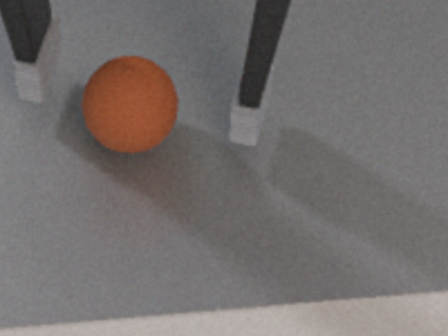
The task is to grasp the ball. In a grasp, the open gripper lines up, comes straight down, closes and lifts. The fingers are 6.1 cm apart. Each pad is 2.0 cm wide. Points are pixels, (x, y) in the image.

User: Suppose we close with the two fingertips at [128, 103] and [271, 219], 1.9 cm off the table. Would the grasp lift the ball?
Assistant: No
